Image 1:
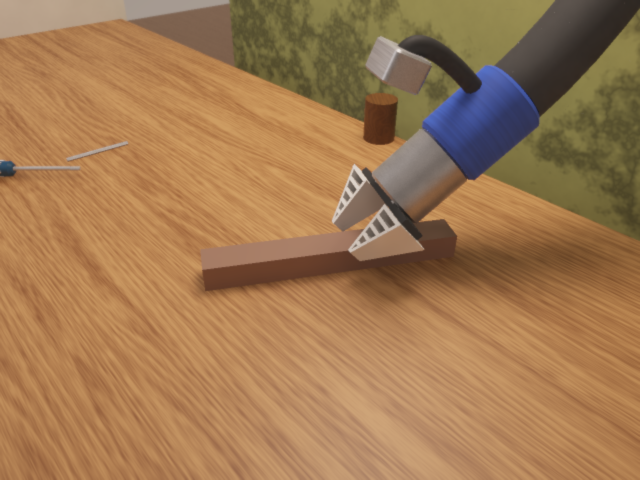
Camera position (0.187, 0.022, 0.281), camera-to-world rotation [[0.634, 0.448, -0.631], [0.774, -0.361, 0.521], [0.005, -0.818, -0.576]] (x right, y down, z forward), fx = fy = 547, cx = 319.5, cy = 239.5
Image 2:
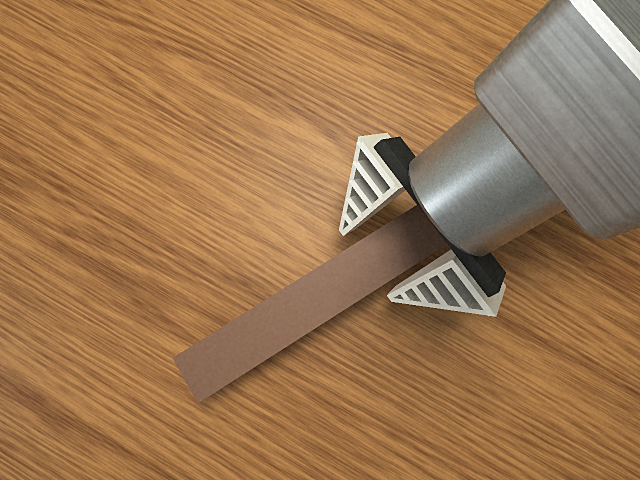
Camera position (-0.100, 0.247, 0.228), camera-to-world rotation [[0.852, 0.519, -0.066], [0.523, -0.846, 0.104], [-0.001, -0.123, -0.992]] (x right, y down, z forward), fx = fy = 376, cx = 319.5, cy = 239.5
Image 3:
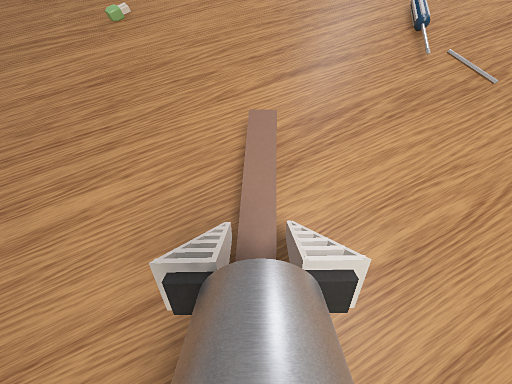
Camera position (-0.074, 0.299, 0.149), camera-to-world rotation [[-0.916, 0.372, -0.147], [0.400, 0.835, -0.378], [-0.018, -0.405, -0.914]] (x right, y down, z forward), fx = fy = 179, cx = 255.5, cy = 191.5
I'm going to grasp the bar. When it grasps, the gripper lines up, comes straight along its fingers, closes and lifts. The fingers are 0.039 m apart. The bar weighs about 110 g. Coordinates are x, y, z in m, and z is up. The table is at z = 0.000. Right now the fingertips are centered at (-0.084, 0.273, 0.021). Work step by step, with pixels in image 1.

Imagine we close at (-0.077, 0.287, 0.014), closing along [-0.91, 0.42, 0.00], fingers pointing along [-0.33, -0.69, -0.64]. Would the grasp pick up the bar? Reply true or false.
Open fingertips: (356, 232) and (370, 259)
Their height above the table: 0.014 m
Way in: clear.
The fingers overlap it by 0.020 m from their tips.
Width at the pads: 0.027 m
Once gripped, the pads press on it head-on.
Weight: about 110 g
Center of mass: (331, 253)
The pads can hold that.
Answer: true
